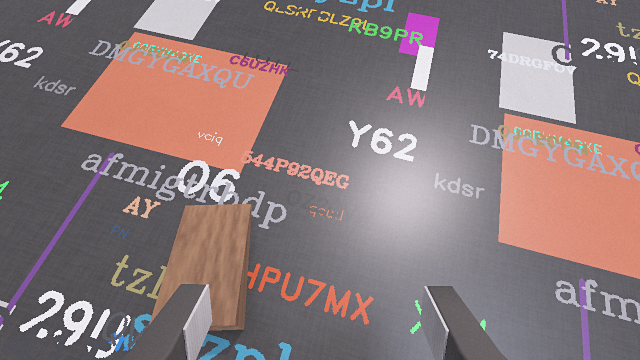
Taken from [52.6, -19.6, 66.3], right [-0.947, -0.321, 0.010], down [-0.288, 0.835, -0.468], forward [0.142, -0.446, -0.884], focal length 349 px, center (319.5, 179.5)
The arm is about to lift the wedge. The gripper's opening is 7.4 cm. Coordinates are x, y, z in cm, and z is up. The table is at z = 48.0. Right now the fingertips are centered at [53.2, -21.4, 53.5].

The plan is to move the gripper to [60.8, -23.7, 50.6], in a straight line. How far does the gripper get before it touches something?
All the way

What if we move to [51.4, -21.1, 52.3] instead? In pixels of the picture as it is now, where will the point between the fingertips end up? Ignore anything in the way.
[360, 334]
